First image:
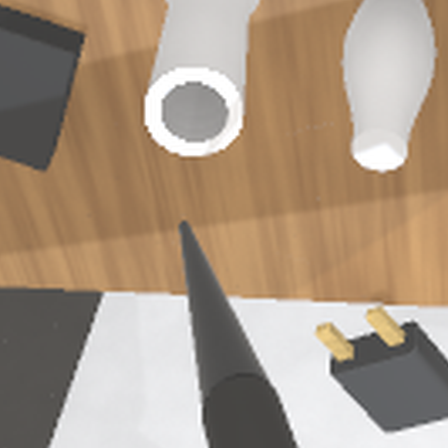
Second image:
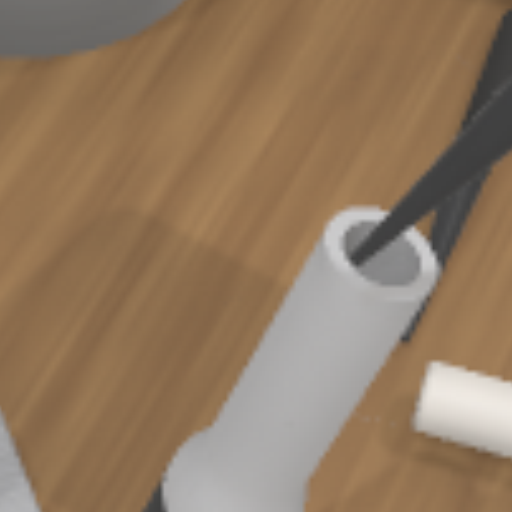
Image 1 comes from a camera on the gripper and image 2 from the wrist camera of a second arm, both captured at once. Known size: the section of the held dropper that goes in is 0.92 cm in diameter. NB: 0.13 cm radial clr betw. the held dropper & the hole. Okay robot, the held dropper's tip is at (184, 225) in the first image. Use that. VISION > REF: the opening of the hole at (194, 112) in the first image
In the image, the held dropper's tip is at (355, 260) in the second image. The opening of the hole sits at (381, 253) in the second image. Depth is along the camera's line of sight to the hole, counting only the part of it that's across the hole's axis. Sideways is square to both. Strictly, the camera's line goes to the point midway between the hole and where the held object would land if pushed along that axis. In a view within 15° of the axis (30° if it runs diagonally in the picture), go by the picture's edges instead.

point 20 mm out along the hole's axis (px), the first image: (184, 175)
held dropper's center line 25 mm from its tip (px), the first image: (208, 304)
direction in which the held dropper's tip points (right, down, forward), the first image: [-0.22, -0.25, 0.94]
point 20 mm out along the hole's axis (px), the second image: (439, 158)
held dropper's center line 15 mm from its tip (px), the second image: (427, 194)
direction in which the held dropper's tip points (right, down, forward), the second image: [-0.55, 0.62, 0.56]
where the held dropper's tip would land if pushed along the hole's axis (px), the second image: (325, 310)
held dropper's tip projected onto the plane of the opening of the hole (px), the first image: (188, 190)
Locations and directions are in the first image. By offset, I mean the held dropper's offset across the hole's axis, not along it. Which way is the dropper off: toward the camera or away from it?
Away from the camera, 15.3 mm.
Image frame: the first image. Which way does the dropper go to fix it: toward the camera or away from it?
Toward the camera, 15.3 mm.
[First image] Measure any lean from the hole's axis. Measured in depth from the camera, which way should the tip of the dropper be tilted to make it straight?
Toward the camera
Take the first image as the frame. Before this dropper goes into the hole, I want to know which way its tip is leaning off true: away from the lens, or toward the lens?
Away from the lens
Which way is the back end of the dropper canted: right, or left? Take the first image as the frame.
It's canted right.
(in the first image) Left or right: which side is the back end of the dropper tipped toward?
Right
